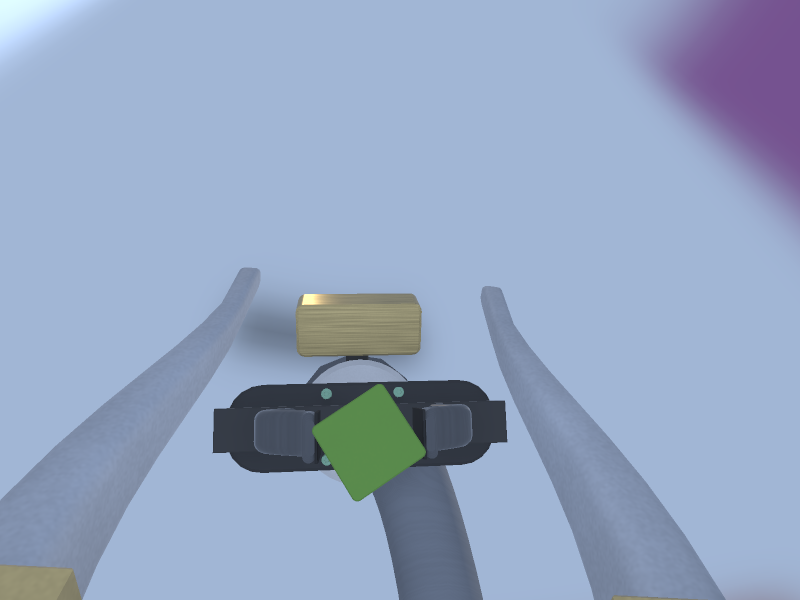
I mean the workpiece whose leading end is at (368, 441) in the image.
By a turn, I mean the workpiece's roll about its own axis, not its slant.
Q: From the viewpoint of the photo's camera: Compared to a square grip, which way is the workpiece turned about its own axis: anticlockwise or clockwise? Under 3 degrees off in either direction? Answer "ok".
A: Anticlockwise
